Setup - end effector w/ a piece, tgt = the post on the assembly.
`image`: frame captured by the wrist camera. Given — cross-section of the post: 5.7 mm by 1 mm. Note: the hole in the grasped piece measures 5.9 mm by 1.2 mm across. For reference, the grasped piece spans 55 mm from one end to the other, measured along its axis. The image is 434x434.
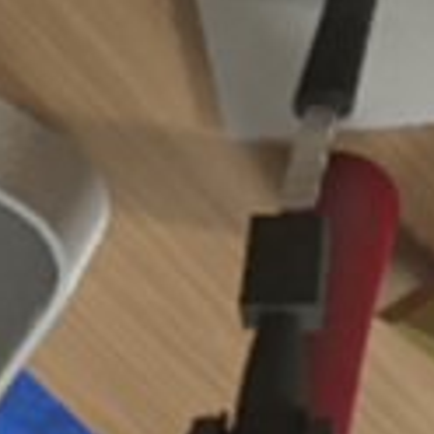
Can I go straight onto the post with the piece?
Not yet. Tilt the piece's back end 7° to the left and 19° nearer to the camera, pivoting on its leading end. Twist it 7° anticlockwise, as seen from its back end. Then slide it straight on.
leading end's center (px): (289, 226)
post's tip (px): (295, 205)
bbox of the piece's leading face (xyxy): [249, 211, 329, 239]
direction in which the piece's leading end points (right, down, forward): [0.01, -0.75, 0.66]
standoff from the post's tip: 6.4 mm
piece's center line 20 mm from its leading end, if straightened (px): (269, 302)
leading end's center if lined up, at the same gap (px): (289, 226)
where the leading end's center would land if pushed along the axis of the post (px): (295, 204)
